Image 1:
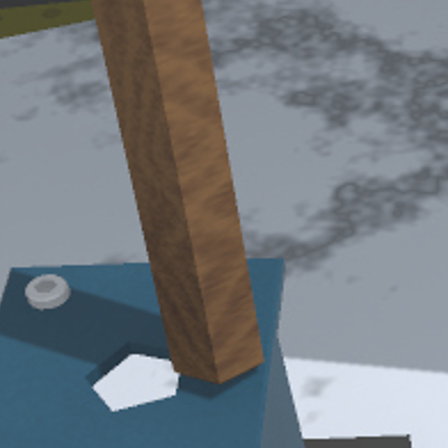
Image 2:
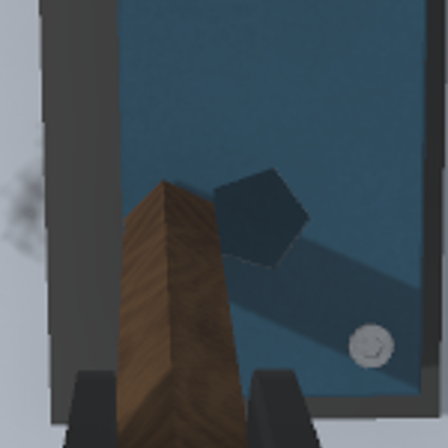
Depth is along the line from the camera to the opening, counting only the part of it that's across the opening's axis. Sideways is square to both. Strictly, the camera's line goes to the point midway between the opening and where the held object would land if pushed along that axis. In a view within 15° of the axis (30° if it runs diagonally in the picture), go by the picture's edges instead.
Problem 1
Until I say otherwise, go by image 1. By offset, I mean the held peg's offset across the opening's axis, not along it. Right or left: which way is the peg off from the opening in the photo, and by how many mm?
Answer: Right, 8.5 mm
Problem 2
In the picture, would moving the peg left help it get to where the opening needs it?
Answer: Yes
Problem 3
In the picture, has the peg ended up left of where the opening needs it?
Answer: No
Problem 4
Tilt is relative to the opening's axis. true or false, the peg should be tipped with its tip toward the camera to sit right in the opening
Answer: false
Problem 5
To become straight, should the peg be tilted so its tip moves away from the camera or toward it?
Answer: It should be tilted so its tip moves away from the camera.
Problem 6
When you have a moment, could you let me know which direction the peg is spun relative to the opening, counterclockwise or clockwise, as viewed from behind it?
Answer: Counterclockwise
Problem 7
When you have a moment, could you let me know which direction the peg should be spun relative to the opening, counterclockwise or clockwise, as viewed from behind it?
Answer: Clockwise
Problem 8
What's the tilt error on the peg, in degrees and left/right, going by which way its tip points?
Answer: 4.9° left
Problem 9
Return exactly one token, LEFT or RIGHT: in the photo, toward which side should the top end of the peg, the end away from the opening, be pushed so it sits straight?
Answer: LEFT
